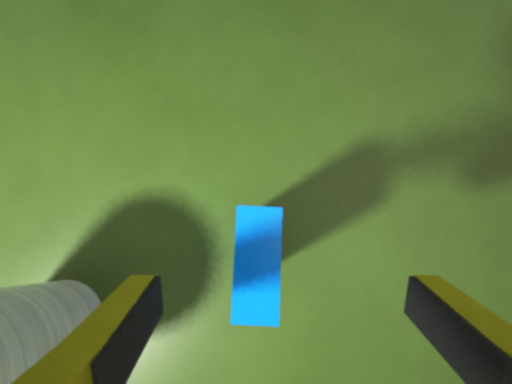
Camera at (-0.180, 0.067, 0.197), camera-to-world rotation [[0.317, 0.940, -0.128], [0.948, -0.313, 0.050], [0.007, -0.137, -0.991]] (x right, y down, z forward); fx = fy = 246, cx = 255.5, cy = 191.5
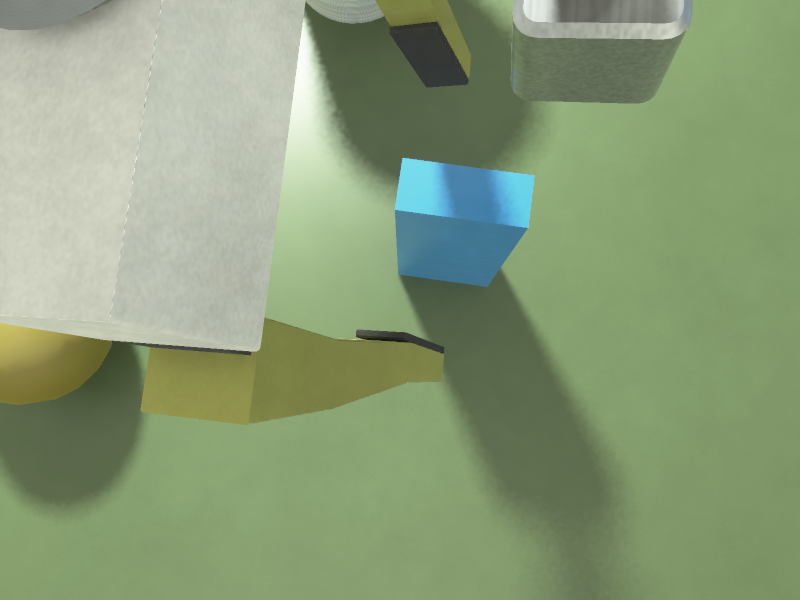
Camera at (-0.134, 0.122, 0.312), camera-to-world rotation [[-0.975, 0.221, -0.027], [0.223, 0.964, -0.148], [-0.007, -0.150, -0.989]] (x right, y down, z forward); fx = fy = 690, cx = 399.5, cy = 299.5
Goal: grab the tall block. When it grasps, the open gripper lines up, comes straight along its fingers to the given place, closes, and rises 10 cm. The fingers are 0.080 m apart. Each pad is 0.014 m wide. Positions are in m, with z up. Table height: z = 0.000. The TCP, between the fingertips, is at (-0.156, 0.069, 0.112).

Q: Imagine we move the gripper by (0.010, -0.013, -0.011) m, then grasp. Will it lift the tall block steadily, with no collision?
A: Yes.

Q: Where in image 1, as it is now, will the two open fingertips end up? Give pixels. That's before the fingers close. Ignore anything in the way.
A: (148, 322) and (365, 322)

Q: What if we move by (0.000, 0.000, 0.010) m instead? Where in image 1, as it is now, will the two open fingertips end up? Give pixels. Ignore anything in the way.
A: (148, 303) and (425, 303)

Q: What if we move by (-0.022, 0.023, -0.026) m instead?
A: (219, 213) and (397, 213)

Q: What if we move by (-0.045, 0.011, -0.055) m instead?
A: (194, 183) and (333, 183)

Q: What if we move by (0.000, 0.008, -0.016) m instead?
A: (197, 275) and (399, 276)

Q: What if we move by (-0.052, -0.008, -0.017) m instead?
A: (126, 167) and (315, 168)

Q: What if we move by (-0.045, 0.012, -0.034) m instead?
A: (187, 175) and (350, 176)

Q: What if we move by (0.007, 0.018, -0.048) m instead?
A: (233, 270) and (387, 270)
